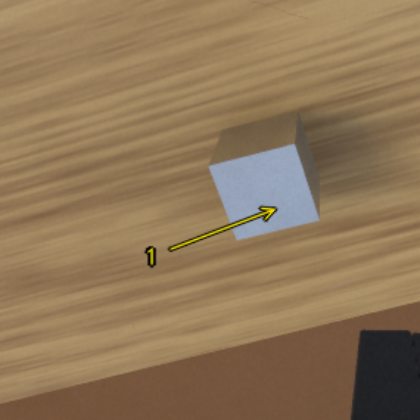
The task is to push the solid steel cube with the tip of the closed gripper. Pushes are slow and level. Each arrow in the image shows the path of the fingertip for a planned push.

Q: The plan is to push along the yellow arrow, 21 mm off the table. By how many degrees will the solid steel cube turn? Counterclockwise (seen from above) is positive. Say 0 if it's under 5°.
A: 49

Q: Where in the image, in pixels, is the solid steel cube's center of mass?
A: (268, 173)

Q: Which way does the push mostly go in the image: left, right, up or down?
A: right

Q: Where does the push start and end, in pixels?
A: From (170, 249) to (274, 209)
